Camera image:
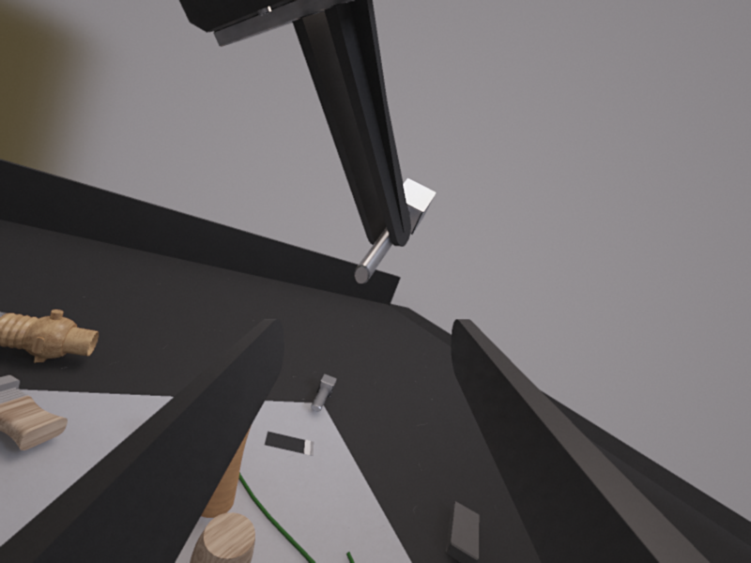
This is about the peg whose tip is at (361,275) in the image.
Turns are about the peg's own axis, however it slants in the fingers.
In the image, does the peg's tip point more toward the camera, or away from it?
toward

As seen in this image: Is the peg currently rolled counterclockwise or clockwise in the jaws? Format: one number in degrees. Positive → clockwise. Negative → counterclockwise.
31.6

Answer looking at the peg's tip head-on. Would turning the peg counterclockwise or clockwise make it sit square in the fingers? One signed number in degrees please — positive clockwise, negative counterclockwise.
-31.6

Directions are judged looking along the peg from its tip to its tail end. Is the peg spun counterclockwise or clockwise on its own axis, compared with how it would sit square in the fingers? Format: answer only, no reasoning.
clockwise

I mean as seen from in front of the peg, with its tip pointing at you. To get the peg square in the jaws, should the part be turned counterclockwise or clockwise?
counterclockwise
